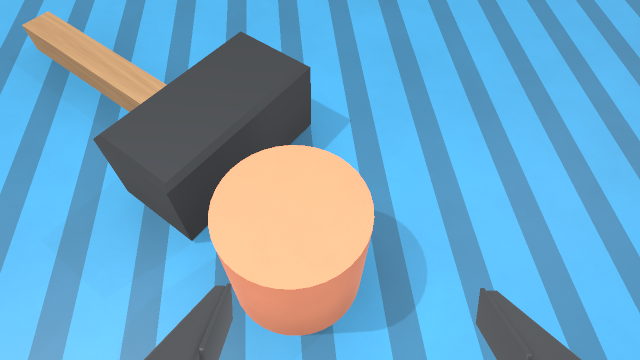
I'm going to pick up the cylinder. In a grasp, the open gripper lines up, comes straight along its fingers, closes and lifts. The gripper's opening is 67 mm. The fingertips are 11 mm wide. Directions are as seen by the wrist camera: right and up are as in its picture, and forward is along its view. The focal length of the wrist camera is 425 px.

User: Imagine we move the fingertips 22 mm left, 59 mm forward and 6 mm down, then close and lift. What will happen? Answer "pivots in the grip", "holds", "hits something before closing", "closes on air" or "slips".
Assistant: slips

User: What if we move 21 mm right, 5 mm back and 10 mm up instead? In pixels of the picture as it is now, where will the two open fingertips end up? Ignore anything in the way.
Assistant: (307, 268) and (565, 272)

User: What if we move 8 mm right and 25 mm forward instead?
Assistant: (272, 278) and (473, 282)

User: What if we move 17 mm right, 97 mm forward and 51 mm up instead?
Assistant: (306, 143) and (440, 145)

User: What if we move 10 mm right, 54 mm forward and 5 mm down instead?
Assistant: (286, 274) and (453, 277)
